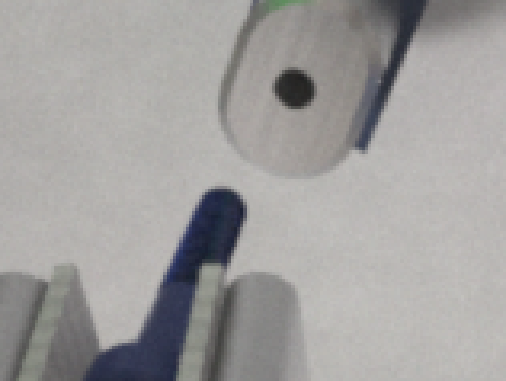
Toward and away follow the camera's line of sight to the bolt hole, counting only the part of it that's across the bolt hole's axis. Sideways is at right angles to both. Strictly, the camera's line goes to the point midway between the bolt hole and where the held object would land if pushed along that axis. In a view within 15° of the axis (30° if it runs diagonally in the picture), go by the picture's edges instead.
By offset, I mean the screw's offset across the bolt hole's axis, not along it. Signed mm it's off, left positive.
0.7 mm
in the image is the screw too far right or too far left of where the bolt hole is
too far left
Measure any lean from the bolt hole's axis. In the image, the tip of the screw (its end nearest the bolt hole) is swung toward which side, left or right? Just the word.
left
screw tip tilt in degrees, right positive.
-3
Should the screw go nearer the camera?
No
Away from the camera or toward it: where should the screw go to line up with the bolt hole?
Away from it
